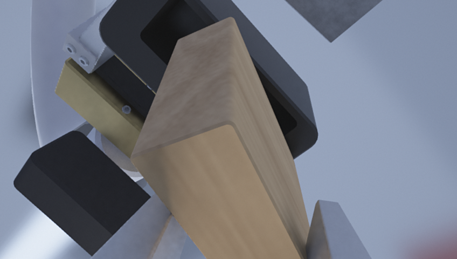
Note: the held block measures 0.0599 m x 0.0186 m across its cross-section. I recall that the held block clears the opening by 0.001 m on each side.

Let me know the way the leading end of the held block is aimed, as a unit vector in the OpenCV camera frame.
[0.01, -0.56, 0.83]

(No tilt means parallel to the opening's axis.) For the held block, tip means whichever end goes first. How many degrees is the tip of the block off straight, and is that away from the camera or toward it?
5.4°, toward the camera

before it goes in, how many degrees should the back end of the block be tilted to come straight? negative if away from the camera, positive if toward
+5.4°

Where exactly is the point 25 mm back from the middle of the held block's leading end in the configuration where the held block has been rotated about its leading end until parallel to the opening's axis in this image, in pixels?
(233, 144)

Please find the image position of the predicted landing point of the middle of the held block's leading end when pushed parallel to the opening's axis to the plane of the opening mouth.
(244, 100)

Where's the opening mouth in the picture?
(220, 81)

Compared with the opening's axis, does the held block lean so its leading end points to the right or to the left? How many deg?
left, 9.6°

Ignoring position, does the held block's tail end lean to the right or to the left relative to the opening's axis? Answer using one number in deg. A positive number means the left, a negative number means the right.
-9.6

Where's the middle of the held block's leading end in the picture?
(242, 108)

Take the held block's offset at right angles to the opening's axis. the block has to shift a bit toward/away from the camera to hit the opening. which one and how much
toward, 4 mm

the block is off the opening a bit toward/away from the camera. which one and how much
away, 4 mm

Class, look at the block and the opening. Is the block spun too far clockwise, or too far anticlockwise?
clockwise

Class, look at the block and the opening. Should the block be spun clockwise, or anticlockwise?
anticlockwise

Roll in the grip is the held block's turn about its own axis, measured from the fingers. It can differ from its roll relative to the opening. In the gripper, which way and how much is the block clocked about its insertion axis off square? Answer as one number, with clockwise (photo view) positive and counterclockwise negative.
-26.6°

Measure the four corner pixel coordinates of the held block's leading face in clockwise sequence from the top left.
(177, 41), (232, 17), (293, 162), (250, 176)
